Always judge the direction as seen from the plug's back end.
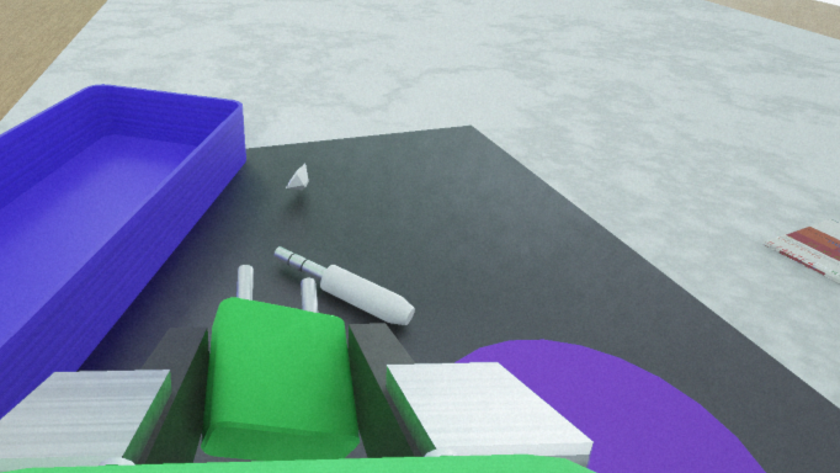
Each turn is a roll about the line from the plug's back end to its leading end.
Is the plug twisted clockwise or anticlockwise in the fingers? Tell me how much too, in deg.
17.9 degrees clockwise
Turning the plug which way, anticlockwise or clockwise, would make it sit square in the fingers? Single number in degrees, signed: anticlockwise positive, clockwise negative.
17.9
